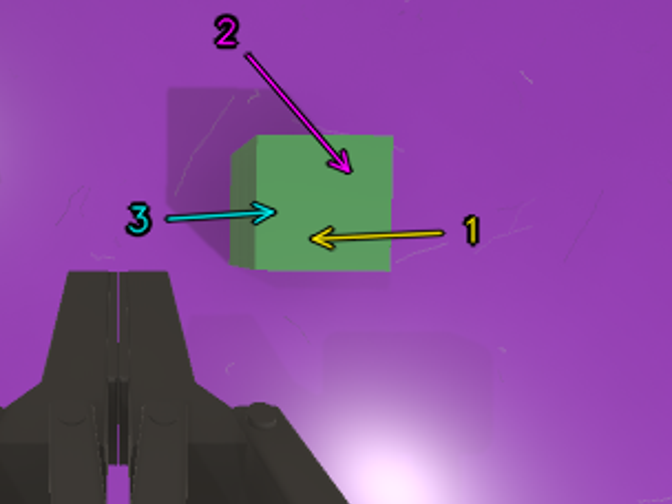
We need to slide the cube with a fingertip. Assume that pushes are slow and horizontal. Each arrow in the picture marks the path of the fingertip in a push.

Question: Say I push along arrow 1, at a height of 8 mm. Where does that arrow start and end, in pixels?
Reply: From (441, 233) to (313, 238)

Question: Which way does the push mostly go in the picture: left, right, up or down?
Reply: left

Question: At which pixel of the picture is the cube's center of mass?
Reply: (302, 207)

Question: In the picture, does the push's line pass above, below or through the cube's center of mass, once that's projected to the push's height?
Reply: Below it

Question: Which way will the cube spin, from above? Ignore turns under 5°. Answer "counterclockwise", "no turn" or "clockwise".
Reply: clockwise
